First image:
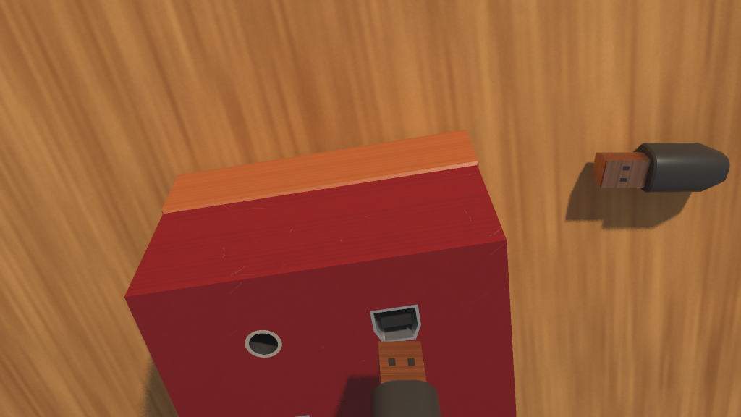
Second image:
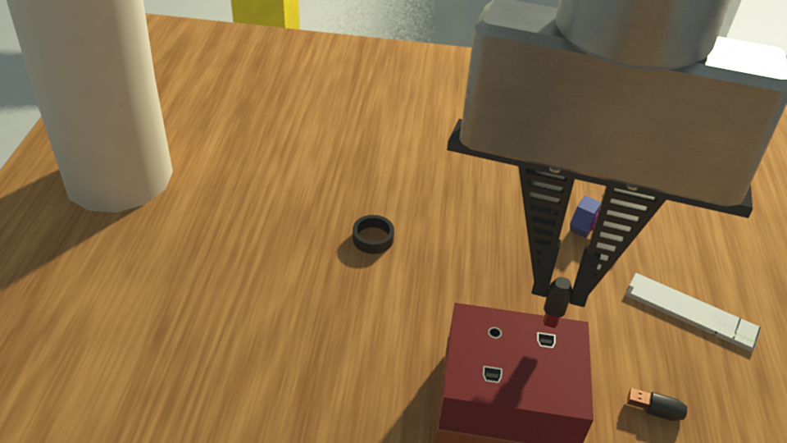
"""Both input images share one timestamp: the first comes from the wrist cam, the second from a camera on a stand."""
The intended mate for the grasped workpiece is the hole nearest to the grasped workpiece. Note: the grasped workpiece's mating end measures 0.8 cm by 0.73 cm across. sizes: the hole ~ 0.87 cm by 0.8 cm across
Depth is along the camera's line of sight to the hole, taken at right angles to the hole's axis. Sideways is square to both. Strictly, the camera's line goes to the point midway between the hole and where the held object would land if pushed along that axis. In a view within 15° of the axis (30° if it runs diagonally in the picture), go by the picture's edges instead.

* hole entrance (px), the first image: [396, 324]
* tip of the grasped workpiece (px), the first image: [398, 354]
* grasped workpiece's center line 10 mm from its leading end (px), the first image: [402, 394]
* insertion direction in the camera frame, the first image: [-0.04, -0.52, 0.86]
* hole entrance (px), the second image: [546, 340]
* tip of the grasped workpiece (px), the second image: [550, 322]
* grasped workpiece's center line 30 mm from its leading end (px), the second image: [561, 286]
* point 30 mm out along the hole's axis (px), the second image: [557, 306]
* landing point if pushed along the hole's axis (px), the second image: [546, 335]
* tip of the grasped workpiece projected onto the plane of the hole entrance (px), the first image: [394, 313]

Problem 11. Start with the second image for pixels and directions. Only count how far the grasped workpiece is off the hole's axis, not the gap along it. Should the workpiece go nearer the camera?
Yes

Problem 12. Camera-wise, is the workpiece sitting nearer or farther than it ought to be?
farther

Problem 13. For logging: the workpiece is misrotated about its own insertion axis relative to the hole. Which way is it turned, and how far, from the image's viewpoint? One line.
clockwise 10 degrees

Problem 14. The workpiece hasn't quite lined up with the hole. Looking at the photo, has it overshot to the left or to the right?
It has overshot to the left.
